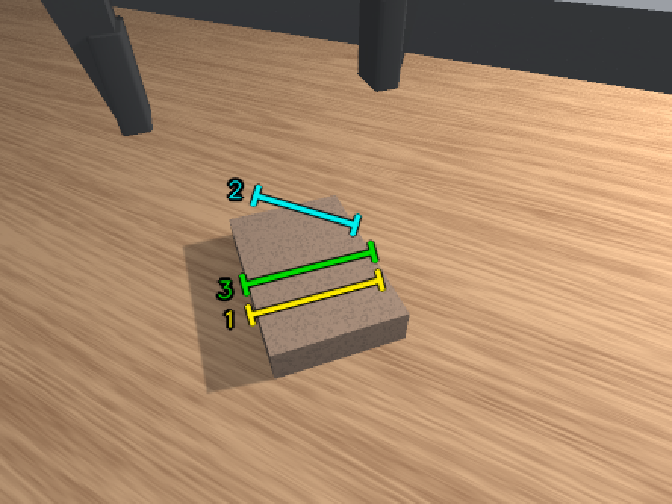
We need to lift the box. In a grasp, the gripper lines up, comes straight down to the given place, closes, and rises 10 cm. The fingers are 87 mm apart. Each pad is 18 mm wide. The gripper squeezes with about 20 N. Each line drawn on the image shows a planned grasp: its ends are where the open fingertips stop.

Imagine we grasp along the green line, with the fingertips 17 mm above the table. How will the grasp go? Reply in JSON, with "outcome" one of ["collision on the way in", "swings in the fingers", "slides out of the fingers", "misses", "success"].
{"outcome": "success"}
